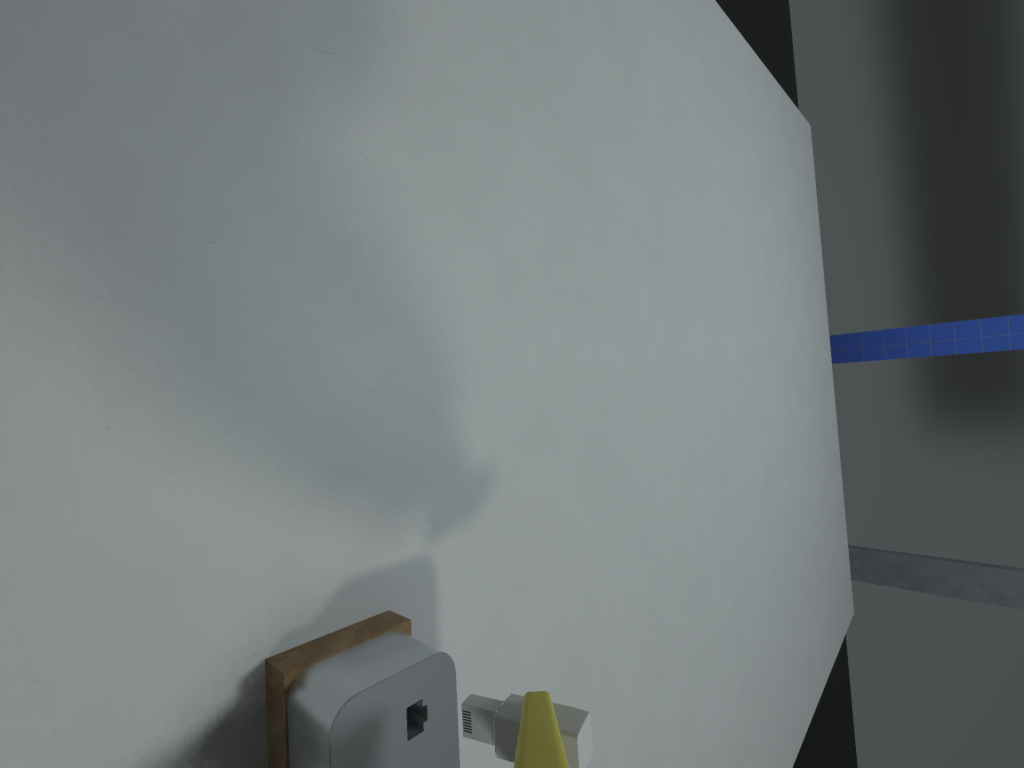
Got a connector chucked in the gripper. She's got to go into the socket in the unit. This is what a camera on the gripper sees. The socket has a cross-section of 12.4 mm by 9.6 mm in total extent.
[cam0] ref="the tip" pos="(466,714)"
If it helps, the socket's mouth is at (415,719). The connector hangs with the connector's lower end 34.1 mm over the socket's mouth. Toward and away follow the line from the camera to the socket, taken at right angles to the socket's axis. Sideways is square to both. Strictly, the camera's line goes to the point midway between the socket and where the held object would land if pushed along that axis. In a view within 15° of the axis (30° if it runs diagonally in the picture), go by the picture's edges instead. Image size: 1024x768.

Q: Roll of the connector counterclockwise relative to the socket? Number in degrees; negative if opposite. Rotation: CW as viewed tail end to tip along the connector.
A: 0
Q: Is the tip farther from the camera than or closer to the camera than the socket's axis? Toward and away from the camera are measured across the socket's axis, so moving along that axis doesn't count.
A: closer
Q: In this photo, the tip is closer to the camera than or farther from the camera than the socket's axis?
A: closer
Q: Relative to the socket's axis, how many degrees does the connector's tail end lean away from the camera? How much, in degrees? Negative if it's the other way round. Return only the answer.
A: 12
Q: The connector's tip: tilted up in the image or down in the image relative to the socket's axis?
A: down
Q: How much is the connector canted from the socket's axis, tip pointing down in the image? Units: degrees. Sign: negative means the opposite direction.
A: 12
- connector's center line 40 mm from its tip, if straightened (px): (553,765)
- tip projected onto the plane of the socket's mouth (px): (411,682)
